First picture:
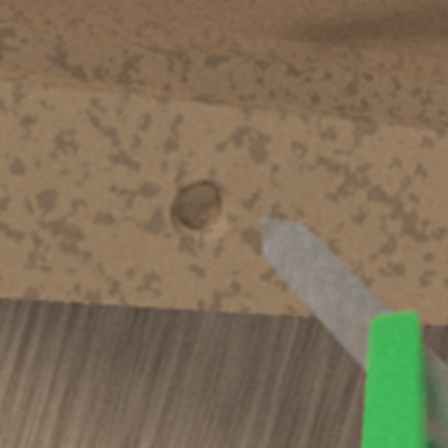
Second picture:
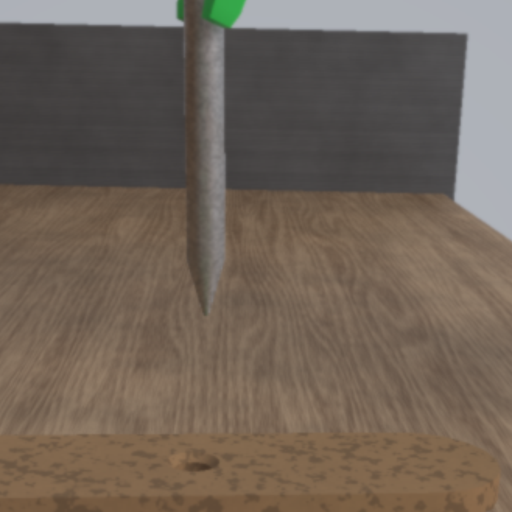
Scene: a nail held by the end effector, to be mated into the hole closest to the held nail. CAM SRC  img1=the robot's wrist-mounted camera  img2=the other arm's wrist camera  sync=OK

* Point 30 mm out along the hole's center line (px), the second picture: (195, 266)
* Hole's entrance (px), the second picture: (193, 461)
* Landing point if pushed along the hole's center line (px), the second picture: (203, 480)

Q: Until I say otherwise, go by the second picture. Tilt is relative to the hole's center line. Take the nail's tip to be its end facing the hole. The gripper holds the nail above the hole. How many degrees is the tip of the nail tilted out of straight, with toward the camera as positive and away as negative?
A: -2.0°

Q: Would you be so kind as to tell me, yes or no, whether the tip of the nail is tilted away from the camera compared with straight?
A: Yes
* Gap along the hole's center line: 24.8 mm

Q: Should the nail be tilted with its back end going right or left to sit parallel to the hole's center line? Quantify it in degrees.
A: 1.2 degrees right

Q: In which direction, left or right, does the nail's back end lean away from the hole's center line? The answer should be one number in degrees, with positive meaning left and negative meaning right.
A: +1.2
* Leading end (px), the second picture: (206, 315)
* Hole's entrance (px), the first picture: (202, 211)

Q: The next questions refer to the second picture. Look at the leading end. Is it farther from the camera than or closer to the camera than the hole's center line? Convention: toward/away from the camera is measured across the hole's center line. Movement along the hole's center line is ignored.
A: Closer

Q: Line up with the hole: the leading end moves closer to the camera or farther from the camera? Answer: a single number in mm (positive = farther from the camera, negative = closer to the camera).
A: +7.8
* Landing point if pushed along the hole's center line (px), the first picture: (206, 148)
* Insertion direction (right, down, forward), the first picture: [-0.36, -0.20, 0.91]
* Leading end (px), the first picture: (263, 220)
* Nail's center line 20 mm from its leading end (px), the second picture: (205, 169)
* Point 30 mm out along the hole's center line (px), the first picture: (273, 310)

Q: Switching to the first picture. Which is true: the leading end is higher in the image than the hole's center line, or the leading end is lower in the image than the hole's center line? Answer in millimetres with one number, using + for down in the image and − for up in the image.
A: -7.9

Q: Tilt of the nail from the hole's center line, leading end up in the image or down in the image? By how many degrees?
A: 1.6 degrees down

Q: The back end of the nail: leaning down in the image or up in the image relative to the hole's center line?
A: Up
